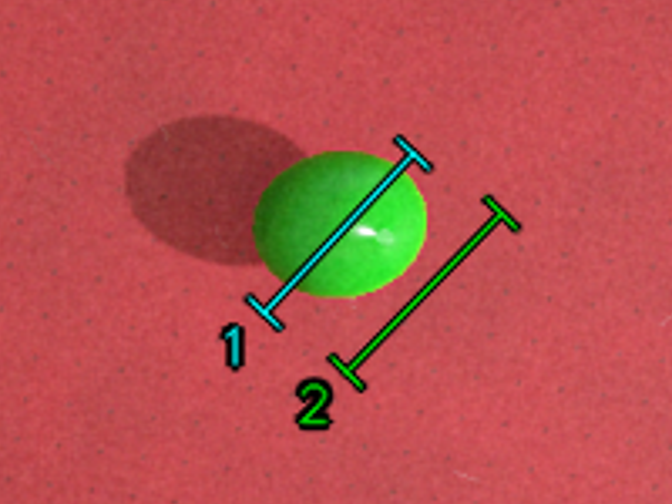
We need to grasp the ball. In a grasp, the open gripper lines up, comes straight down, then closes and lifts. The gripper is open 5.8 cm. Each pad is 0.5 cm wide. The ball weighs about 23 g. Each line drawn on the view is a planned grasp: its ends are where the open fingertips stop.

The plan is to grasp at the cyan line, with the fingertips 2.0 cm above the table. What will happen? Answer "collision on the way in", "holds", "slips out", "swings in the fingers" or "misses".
holds
